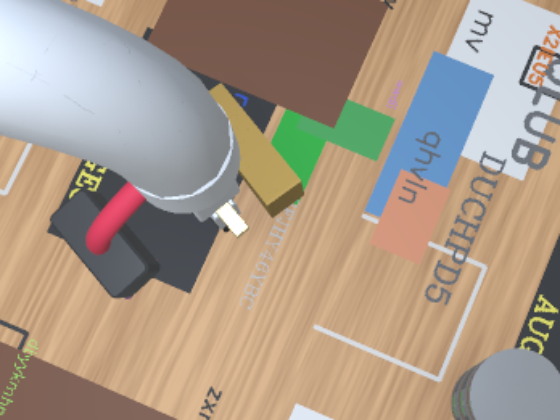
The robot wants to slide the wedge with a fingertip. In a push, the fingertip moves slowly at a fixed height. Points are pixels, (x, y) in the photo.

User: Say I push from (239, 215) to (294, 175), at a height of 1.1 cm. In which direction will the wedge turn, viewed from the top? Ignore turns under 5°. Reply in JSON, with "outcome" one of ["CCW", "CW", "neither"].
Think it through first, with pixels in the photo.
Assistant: In the photo, it goes mostly right.
The center of mass is at (256, 161).
The push's line passes below the center of mass.
Pushing right, below the center of mass, turns it counterclockwise.
Answer: {"outcome": "CCW"}
